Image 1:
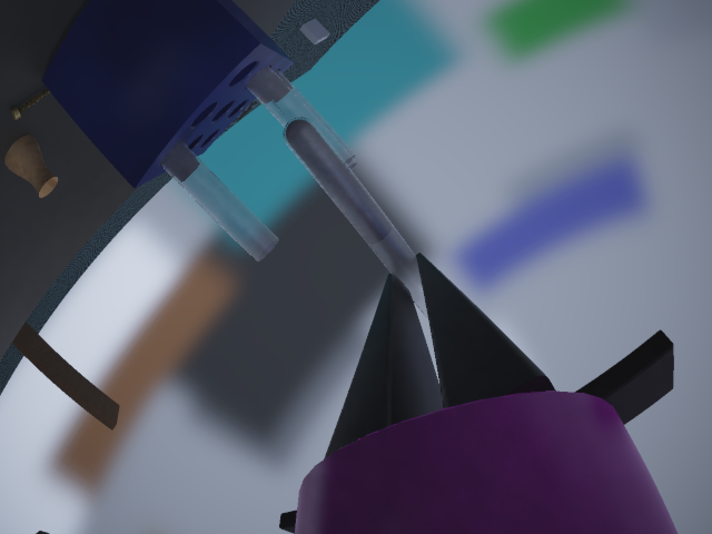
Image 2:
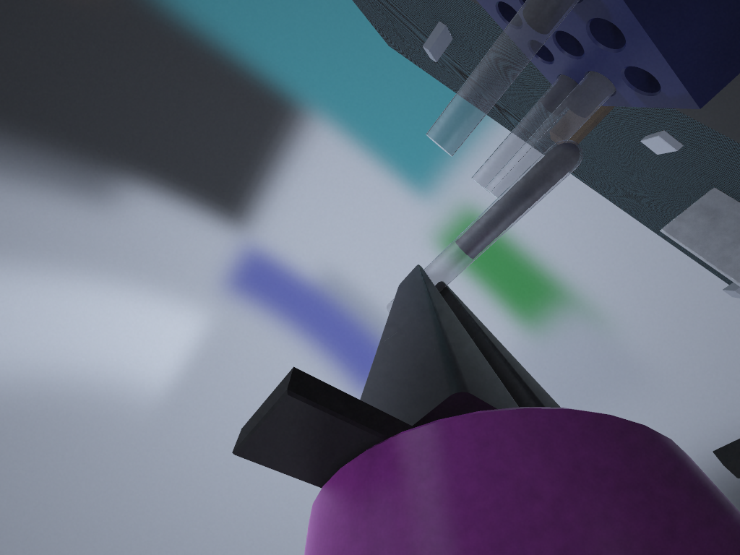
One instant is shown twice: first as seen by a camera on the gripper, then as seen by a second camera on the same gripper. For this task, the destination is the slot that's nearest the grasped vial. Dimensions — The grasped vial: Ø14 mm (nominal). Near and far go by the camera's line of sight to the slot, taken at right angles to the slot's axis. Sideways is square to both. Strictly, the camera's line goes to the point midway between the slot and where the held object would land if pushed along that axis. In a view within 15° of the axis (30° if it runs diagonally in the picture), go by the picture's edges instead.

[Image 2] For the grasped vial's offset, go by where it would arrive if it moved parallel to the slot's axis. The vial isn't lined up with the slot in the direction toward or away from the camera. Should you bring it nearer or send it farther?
Nearer
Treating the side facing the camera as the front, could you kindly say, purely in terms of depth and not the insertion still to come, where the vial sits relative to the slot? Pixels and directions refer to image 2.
Behind it
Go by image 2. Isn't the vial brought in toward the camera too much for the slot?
No
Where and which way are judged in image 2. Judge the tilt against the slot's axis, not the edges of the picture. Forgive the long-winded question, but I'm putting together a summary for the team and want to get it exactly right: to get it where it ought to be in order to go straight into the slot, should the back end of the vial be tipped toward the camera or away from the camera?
Away
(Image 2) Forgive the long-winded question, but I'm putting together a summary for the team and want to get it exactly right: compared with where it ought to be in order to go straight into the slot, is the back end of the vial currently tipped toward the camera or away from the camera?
Toward
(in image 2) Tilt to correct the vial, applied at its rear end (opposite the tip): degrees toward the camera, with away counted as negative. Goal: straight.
-2°
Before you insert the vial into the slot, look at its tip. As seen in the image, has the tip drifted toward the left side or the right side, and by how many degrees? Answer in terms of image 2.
The right side, 3 degrees
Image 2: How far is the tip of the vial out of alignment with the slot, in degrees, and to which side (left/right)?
3 degrees, right
